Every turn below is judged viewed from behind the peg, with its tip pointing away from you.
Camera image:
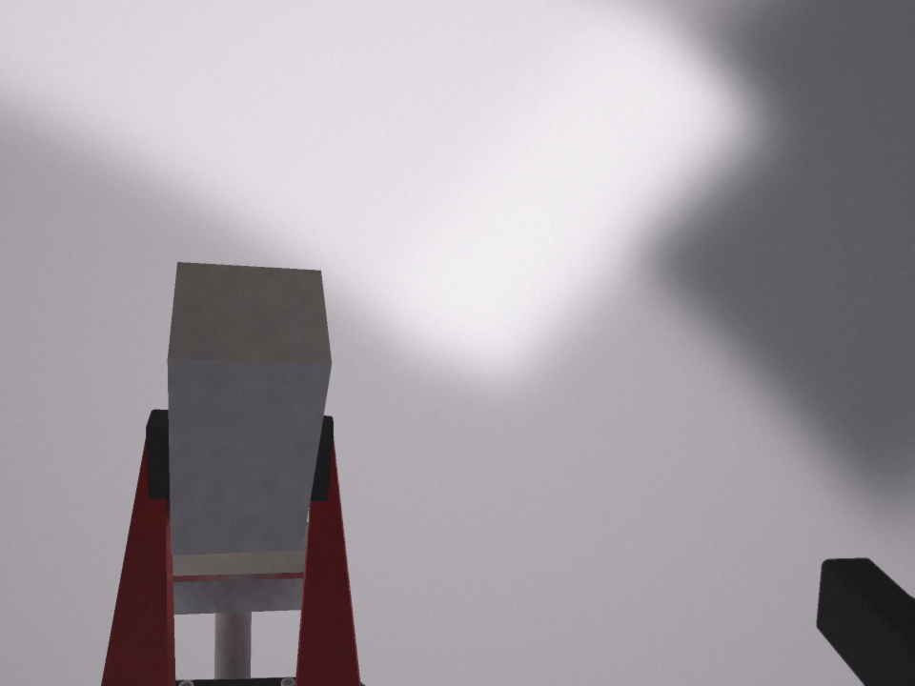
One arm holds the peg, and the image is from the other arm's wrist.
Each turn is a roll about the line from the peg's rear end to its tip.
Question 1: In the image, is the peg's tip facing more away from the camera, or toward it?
Toward
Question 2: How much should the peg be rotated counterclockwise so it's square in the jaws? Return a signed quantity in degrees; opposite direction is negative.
4
